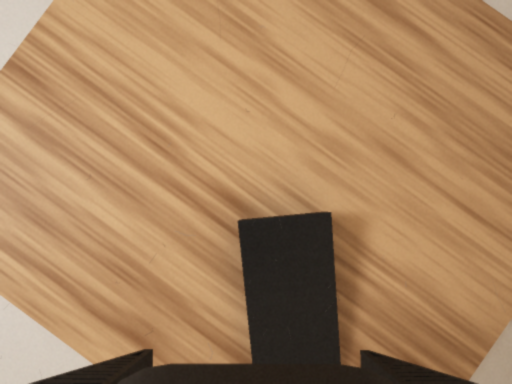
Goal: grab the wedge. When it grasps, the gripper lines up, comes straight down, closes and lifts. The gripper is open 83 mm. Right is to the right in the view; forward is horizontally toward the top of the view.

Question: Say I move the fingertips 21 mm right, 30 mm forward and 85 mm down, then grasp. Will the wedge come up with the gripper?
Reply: Yes.

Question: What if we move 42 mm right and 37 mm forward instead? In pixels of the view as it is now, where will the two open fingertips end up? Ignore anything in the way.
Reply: (256, 269) and (462, 269)

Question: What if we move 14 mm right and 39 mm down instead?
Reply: (202, 330) and (367, 330)

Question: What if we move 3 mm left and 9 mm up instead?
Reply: (138, 371) and (357, 372)

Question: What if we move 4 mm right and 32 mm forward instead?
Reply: (162, 280) and (368, 281)

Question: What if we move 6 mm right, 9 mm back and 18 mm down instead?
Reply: (177, 366) and (363, 367)

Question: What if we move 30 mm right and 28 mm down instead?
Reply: (232, 337) and (407, 338)
